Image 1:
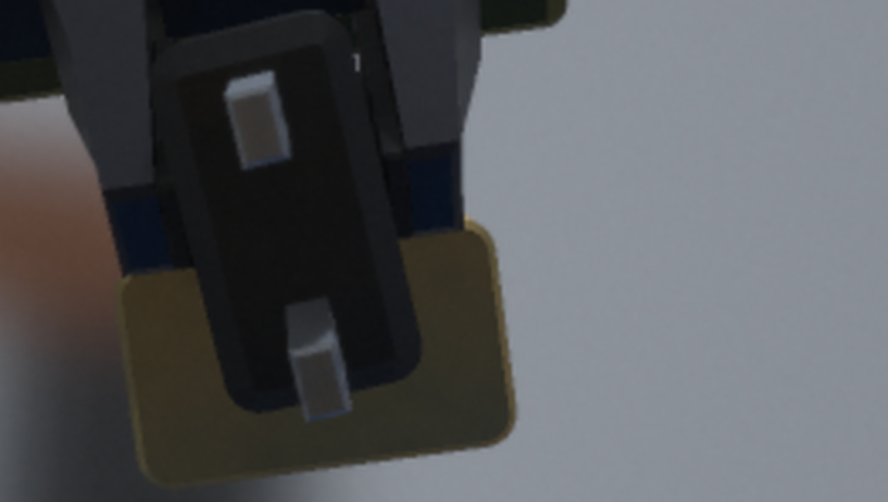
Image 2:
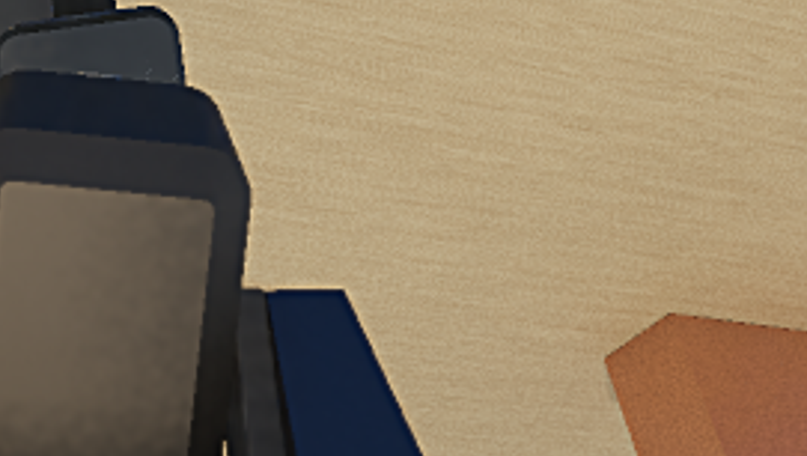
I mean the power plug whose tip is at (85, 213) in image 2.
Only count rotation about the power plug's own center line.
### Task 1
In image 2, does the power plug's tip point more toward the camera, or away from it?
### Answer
away
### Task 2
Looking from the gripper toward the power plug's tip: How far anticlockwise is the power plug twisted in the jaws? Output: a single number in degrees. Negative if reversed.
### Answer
-6
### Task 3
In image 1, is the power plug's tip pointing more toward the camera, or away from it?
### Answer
toward
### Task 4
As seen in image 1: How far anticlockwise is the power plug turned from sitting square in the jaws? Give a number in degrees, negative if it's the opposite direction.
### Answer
6
